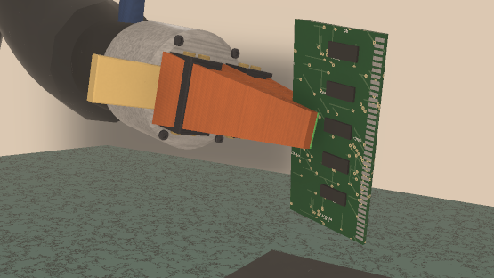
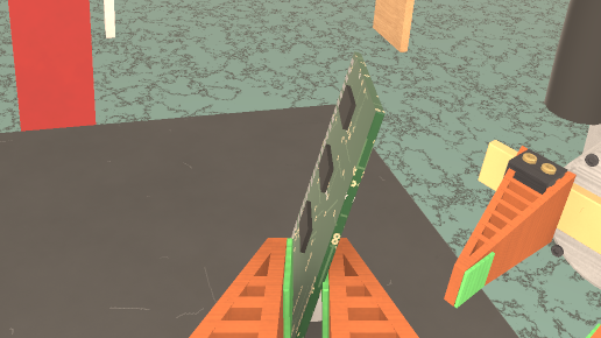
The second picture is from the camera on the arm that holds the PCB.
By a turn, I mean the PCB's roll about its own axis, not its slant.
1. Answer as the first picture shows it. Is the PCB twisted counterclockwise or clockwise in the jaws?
Counterclockwise
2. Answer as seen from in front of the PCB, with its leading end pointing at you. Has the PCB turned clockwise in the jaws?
No
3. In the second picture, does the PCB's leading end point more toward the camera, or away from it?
Away
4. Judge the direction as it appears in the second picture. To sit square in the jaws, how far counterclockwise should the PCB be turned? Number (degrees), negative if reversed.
+18
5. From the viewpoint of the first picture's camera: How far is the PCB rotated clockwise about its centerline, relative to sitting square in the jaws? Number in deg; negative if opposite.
-18
